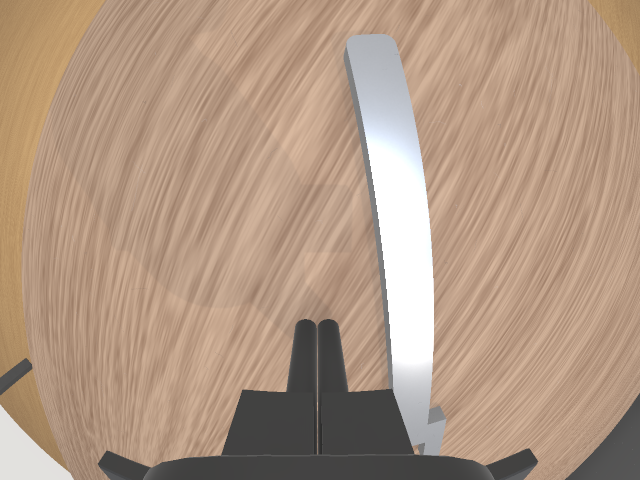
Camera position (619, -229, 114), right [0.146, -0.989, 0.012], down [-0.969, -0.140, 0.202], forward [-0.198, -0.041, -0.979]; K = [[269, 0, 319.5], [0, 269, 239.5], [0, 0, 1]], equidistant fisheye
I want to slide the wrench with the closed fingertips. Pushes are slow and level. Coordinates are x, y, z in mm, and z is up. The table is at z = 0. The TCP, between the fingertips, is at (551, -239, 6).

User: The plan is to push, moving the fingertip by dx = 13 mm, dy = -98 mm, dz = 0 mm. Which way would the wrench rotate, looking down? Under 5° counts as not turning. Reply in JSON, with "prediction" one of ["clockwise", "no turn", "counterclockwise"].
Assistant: {"prediction": "clockwise"}
